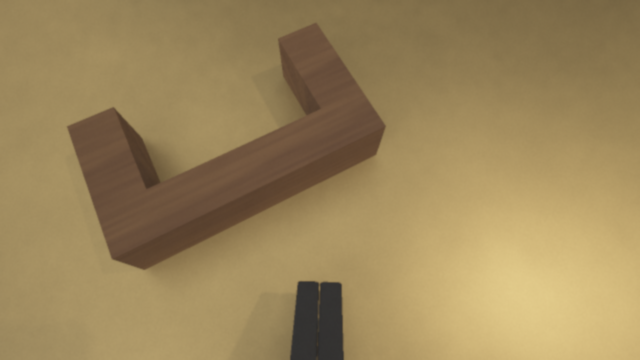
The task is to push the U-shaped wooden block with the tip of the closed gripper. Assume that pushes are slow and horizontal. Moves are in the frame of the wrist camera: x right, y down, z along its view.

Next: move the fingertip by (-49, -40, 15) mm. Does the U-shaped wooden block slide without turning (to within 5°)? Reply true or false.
false

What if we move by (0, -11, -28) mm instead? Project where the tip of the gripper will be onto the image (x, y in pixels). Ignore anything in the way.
(318, 298)

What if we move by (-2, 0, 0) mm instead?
(312, 305)
